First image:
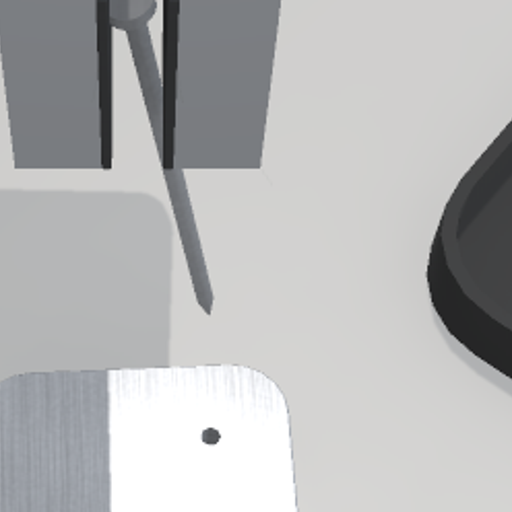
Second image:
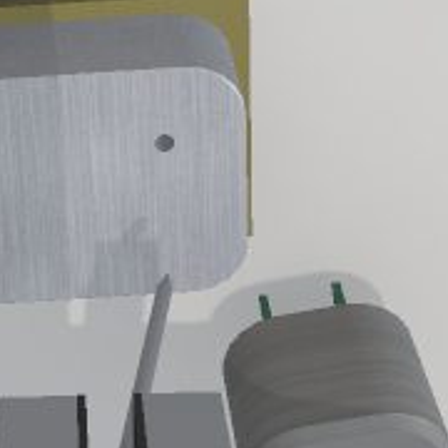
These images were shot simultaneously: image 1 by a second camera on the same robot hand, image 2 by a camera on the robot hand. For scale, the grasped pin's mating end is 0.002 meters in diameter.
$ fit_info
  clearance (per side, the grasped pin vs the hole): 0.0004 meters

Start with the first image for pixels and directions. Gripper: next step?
Tilt the grasped pin's tail end 12.6 deg to the right, pivoting on its tip. Move the grasped pin 1.9 mm to the right and 1.2 mm further from the camera. Then guide it straight in.
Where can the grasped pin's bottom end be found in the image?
(209, 314)
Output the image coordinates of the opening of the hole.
(210, 436)
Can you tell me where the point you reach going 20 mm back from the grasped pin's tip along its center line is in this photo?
(179, 196)
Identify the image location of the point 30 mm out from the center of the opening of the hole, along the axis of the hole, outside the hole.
(225, 305)
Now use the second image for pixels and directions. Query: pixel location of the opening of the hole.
(164, 143)
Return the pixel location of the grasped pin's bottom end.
(167, 274)
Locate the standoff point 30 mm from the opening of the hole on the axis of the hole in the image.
(184, 269)
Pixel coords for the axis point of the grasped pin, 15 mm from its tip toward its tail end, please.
(150, 351)
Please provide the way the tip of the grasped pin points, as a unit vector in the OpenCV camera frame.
[0.20, -0.40, 0.90]
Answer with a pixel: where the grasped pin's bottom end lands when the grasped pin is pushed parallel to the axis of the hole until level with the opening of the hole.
(150, 149)
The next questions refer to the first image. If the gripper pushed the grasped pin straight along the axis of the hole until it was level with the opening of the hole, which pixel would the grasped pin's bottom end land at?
(197, 442)
